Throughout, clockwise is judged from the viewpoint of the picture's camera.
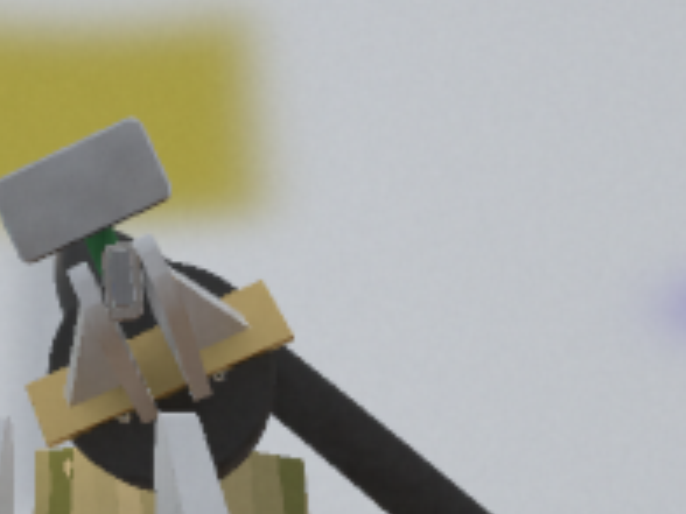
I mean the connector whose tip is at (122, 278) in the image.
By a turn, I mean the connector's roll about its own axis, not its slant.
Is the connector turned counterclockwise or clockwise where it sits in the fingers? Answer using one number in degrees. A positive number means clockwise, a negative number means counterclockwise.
+19
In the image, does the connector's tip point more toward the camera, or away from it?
Toward
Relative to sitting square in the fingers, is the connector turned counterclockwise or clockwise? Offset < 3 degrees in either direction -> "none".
Clockwise
